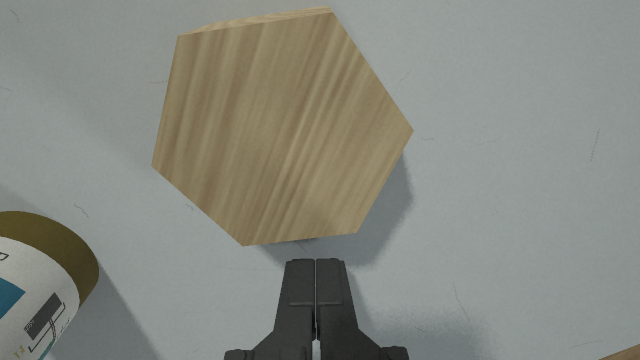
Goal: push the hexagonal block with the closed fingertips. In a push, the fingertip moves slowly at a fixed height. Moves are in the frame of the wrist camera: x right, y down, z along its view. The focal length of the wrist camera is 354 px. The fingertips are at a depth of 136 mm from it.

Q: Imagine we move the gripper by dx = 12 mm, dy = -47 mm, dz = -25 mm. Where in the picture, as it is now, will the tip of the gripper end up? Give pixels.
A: [351, 148]

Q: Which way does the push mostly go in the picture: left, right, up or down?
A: up

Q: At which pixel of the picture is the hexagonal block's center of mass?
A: [284, 127]

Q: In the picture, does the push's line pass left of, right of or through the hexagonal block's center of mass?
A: Right of it

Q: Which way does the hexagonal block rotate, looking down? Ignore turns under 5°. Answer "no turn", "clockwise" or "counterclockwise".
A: counterclockwise

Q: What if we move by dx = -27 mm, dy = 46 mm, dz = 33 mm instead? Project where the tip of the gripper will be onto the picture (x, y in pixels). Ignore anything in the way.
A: [260, 353]

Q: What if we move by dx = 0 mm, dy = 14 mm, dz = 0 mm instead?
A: [315, 312]

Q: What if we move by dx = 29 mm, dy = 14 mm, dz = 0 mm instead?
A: [390, 312]

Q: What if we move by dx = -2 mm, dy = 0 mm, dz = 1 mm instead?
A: [311, 277]

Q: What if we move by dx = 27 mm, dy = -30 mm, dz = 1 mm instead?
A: [384, 197]
